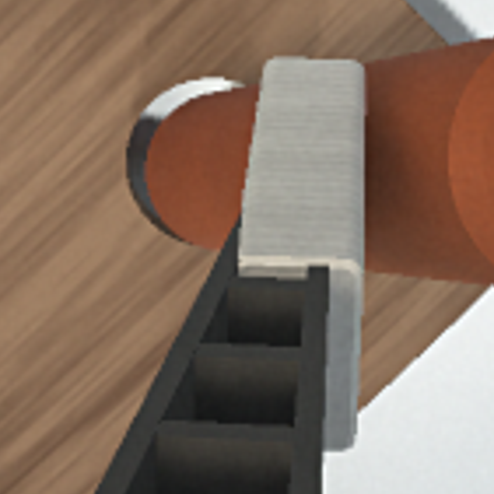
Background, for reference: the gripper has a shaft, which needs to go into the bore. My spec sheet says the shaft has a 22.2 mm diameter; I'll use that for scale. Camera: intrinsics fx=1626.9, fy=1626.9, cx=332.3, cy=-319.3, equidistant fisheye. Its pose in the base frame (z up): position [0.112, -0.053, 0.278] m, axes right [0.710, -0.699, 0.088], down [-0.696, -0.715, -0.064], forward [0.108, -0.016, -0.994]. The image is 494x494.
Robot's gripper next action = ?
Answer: Swing the shaft's rear end 15° left and 13° down in the image, pivoting on its tip. Shift the shaft 1.4 mm down in the image. Then push it straight in.

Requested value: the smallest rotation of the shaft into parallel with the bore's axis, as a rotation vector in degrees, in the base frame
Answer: [-1, -20, 0]

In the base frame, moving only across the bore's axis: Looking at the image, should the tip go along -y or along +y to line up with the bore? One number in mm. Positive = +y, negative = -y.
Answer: -0.4

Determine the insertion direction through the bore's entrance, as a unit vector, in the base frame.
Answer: [0.00, 0.00, -1.00]

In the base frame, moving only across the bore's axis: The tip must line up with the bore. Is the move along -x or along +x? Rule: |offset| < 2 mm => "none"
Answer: none

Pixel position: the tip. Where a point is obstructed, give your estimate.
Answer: (220, 171)

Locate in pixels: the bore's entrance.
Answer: (213, 164)

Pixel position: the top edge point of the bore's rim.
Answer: (212, 78)

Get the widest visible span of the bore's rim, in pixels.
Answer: 176

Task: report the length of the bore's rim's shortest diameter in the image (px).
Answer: 168

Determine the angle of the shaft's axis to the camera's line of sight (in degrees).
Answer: 16

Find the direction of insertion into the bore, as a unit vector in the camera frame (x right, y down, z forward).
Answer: [-0.09, 0.06, 0.99]

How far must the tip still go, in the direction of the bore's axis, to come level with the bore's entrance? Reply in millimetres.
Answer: Can't tell exactly when looking along the axis: probably 0 to 16 mm. A look from the side would help.

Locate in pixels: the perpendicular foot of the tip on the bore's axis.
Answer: (214, 180)

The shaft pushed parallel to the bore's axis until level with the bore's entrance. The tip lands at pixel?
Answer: (218, 155)

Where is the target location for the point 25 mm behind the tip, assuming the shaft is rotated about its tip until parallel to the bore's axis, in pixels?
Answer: (224, 218)
